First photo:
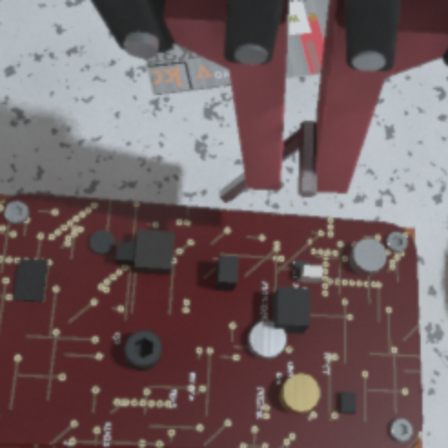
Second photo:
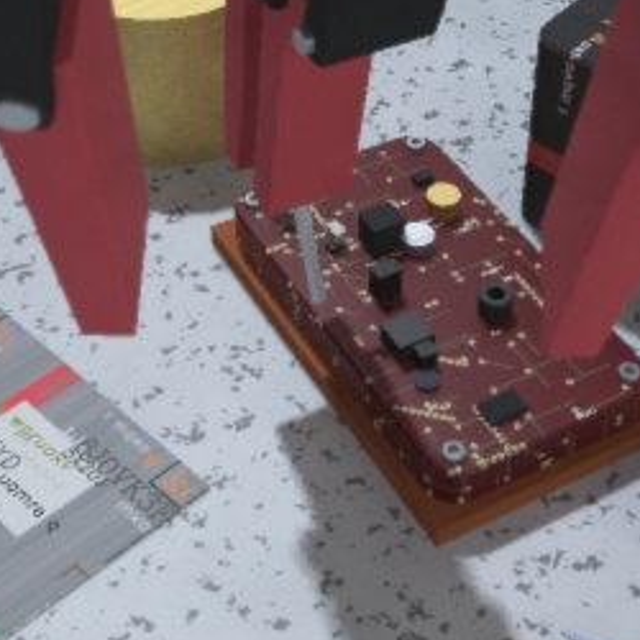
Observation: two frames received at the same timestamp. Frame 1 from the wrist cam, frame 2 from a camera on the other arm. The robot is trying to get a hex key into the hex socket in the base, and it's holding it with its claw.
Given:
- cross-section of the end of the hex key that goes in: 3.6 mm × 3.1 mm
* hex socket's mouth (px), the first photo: (143,347)
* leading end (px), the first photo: (225,196)
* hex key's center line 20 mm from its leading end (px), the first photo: (267,163)
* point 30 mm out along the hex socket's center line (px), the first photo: (151,309)
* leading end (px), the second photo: (320,300)
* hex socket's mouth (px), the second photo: (496,293)
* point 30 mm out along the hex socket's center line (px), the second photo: (506,184)
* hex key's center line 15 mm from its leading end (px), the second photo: (307,235)
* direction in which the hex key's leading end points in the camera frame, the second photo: [0.14, 0.87, 0.47]
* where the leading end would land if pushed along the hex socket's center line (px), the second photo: (320,305)
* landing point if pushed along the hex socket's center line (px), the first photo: (224,199)

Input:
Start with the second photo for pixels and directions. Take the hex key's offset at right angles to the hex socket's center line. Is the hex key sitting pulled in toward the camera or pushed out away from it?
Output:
Pulled in toward the camera, 6 mm.

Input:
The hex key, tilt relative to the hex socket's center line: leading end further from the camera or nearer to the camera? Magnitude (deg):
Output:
16 degrees nearer

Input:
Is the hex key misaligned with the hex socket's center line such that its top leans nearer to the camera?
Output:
no

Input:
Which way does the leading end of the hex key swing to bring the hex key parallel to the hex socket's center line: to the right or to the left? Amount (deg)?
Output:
11 degrees left

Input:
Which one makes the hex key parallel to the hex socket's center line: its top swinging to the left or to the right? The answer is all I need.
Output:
right

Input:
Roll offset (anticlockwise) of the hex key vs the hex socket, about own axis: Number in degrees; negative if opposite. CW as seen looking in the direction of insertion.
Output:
-1

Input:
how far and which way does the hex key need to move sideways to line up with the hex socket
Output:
37 mm right

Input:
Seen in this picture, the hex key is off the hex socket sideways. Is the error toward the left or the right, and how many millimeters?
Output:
Toward the left, 37 mm
